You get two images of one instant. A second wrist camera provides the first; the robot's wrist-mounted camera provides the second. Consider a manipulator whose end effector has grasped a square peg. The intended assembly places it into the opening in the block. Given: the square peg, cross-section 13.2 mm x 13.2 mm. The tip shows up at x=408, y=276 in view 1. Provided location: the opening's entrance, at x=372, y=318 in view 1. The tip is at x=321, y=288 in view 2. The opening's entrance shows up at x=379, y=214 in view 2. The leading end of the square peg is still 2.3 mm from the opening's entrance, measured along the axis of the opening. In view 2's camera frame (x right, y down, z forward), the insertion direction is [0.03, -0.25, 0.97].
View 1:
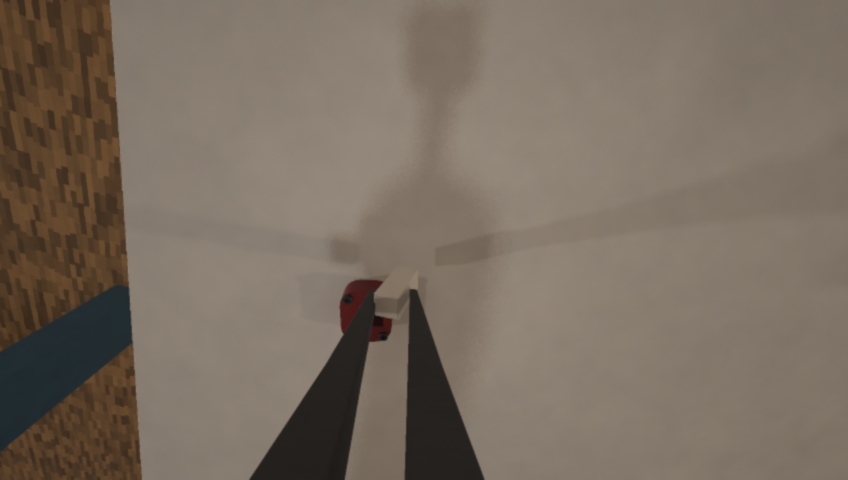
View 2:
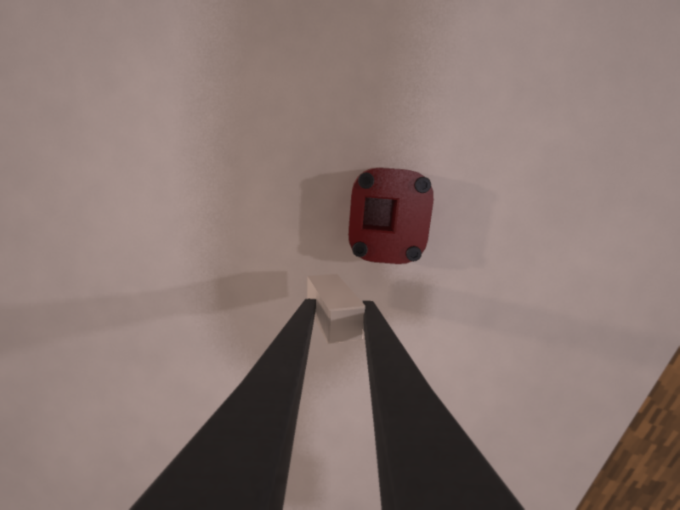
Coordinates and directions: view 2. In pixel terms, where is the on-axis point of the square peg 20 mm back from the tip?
x=334, y=307
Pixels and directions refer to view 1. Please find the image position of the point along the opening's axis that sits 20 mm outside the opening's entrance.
x=369, y=339
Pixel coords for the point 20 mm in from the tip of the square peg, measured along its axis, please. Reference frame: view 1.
x=396, y=292
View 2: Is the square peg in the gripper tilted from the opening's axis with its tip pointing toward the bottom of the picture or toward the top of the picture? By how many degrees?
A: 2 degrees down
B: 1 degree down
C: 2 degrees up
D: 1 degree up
C
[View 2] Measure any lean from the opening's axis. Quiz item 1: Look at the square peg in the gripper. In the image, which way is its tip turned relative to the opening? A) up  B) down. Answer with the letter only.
A
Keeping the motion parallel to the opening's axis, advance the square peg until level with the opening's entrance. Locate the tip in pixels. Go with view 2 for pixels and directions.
x=322, y=286
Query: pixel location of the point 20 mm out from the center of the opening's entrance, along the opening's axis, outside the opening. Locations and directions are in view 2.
x=384, y=222
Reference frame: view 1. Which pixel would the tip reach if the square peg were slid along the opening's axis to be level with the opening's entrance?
x=408, y=274
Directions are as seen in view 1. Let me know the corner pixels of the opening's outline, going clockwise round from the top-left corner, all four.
x=362, y=310, x=383, y=310, x=383, y=327, x=362, y=326
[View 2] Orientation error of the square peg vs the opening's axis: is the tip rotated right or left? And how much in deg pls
19 degrees left
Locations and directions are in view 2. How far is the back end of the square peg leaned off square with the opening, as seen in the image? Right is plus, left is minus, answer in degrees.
19°
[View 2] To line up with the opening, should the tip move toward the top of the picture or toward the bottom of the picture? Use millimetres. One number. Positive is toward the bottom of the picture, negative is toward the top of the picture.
-32
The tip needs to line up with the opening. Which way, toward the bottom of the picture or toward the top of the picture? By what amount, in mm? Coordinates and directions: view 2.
32 mm up
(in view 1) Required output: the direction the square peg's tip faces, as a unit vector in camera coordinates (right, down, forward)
[0.31, -0.32, 0.90]
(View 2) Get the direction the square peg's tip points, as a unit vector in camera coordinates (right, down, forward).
[-0.30, -0.28, 0.91]
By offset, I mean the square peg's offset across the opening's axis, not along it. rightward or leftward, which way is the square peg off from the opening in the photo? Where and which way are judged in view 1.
rightward
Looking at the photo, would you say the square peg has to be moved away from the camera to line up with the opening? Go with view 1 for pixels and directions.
Yes
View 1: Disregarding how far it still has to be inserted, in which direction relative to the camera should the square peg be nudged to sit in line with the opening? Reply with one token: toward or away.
away
